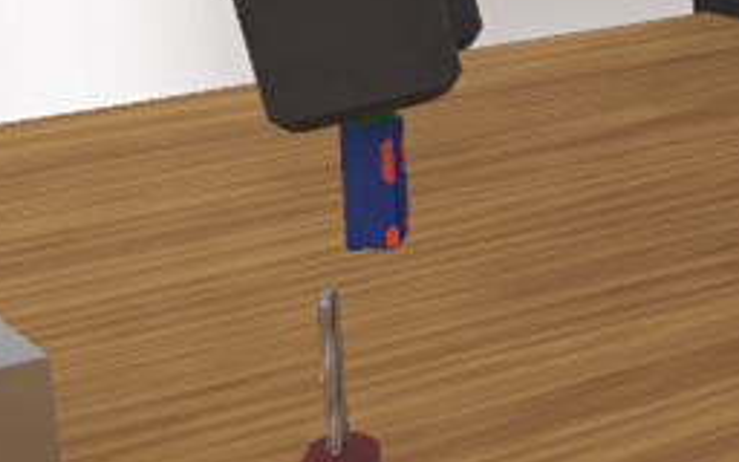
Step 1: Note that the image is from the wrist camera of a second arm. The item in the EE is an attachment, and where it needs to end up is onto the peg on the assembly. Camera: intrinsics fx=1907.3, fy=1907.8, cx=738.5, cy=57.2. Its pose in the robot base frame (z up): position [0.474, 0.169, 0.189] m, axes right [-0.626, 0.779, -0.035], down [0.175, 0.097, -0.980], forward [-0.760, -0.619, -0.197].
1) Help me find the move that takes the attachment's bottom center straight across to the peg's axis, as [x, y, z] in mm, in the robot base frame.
[7.4, -1.6, 0.0]
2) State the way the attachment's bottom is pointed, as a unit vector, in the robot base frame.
[0.08, 0.08, -0.99]
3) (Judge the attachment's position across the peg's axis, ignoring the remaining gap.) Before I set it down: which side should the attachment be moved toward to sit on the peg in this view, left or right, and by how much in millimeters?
Left, 6.8 millimeters
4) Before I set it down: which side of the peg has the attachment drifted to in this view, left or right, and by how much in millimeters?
Right, 6.8 millimeters
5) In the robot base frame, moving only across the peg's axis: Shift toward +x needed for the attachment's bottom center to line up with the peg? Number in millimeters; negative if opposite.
7.4
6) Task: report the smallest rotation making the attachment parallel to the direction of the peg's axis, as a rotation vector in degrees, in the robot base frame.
[-4, 5, 0]
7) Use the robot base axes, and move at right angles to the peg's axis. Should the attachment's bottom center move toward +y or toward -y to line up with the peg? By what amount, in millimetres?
-y, 1.6 mm
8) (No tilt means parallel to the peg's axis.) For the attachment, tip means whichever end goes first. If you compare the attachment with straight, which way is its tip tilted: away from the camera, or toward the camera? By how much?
Toward the camera, 6 degrees
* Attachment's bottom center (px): (378, 242)
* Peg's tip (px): (327, 294)
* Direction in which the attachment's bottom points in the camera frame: [0.04, 1.00, 0.09]
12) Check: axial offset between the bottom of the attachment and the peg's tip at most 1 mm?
No
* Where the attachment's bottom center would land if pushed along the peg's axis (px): (381, 280)
